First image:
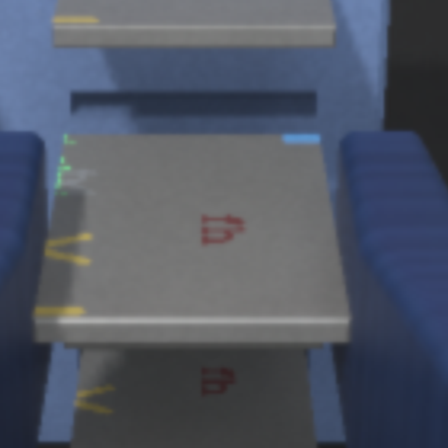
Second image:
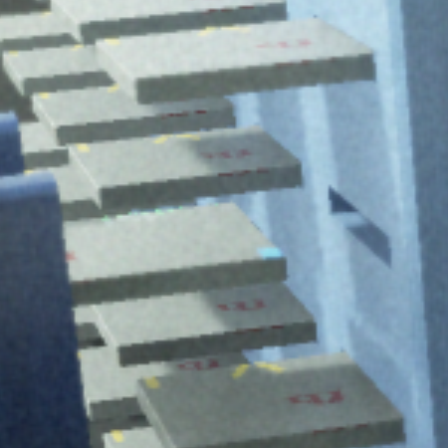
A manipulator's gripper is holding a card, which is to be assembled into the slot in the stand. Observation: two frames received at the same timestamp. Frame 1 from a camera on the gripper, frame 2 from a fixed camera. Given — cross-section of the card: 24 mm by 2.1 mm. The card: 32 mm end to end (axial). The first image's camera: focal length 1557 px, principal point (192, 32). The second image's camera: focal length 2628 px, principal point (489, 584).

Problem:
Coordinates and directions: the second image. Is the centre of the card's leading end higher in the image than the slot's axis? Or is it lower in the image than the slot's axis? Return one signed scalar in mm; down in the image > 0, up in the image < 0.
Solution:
0

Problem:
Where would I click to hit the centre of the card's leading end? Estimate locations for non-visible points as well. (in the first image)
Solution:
(191, 144)

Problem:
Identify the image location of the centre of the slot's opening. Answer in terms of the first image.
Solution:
(193, 103)

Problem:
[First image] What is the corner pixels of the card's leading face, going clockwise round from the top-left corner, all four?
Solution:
(64, 134), (318, 134), (318, 154), (65, 154)

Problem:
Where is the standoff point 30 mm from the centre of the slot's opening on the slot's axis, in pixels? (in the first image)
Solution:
(194, 258)

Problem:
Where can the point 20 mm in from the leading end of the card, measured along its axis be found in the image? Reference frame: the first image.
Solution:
(191, 251)

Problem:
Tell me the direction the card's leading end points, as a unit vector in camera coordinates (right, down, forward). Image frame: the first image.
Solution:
[0.00, -0.38, 0.93]

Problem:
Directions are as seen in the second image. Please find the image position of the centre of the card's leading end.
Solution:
(260, 239)

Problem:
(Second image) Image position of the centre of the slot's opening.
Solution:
(358, 225)

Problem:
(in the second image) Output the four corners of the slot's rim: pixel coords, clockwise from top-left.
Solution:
(327, 184), (389, 236), (392, 269), (330, 214)

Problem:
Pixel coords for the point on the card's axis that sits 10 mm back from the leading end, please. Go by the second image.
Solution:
(143, 253)

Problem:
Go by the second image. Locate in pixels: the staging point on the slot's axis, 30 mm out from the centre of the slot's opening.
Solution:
(6, 267)

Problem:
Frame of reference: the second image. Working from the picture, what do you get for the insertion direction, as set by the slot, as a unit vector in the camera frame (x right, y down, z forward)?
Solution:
[0.96, -0.15, 0.22]

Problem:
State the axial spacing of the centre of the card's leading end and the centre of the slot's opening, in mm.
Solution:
9

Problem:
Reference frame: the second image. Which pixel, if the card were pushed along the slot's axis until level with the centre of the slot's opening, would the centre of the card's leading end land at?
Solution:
(358, 227)

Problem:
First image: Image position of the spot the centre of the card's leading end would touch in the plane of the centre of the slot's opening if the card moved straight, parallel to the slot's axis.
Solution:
(191, 105)
